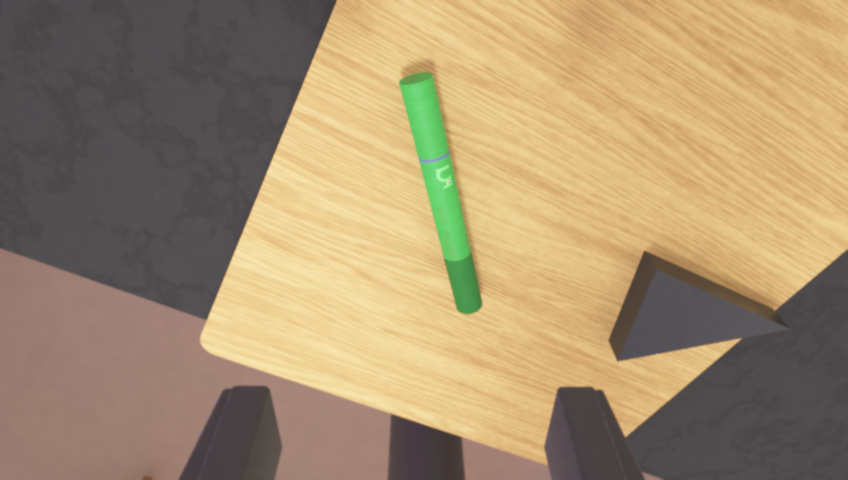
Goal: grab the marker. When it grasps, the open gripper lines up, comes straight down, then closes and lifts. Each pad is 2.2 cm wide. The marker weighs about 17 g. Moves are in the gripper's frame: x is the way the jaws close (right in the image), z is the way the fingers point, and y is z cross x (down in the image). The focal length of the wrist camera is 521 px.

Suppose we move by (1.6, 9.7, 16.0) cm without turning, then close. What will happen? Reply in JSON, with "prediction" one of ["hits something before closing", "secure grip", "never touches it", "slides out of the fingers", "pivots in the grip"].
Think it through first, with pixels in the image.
Open fingertips: (384, 302) and (497, 303)
Their height above the table: 0.3 cm
Way in: clear.
The fingers overlap it by 1.4 cm from their tips.
Width at the pads: 1.6 cm
Once gripped, the pads press on it head-on.
Weight: about 17 g
Center of mass: (446, 207), 6.7 cm horizontally from the middle of where it's gripped
The pads can hold that.
Answer: {"prediction": "secure grip"}

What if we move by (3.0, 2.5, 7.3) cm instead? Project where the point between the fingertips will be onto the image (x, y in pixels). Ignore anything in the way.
(490, 306)

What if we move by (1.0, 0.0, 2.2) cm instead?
(449, 355)

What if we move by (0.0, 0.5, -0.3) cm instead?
(413, 440)

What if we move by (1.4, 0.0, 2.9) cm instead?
(459, 338)
